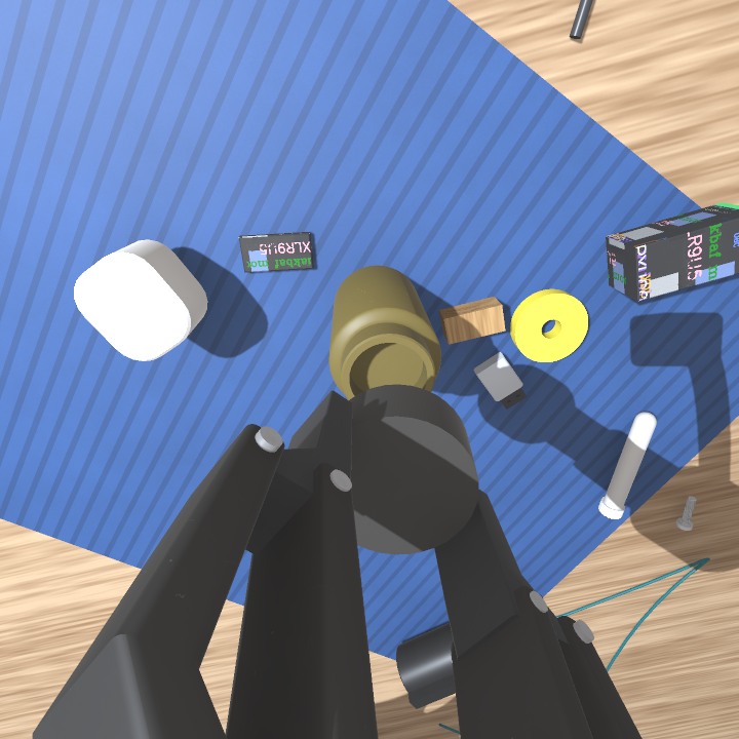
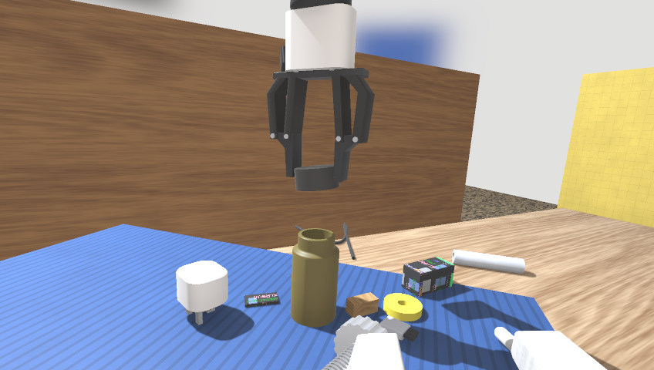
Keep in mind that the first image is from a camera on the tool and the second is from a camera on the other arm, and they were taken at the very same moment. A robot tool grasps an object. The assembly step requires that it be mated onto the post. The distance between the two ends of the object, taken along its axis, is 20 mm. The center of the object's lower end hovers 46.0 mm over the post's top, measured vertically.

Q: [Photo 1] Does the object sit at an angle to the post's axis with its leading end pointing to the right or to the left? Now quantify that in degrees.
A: 5 deg right

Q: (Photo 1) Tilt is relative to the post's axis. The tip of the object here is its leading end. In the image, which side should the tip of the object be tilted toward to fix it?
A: Left

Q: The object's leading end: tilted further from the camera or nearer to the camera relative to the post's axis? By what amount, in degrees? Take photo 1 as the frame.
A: 5 deg further

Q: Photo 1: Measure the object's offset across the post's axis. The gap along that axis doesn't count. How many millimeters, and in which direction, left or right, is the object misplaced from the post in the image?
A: 1 mm, left

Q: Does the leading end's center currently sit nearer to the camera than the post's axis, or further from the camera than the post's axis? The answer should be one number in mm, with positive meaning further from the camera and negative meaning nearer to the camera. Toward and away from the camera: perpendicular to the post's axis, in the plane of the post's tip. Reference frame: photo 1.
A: 0

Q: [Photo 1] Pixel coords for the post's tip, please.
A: [388, 378]

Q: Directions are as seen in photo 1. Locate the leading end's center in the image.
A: [396, 449]

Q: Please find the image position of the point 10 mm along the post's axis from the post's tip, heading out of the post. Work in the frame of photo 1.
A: [390, 391]

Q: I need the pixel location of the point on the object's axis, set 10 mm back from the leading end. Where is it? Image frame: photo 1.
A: [396, 468]

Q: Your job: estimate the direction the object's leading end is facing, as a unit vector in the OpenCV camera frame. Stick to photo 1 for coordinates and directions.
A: [0.07, -0.36, 0.93]

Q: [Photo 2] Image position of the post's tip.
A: [316, 233]

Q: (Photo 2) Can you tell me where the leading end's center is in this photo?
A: [317, 187]

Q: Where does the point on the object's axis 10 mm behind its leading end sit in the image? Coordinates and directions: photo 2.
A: [317, 177]

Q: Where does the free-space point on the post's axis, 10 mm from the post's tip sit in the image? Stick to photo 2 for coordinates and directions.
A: [317, 224]

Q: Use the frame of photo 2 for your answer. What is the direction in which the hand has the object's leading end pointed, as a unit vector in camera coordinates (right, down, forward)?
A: [0.07, 0.99, 0.14]

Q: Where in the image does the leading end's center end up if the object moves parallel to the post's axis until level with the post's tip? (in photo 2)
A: [315, 233]

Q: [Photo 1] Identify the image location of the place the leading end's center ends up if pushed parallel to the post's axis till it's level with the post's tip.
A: [385, 378]
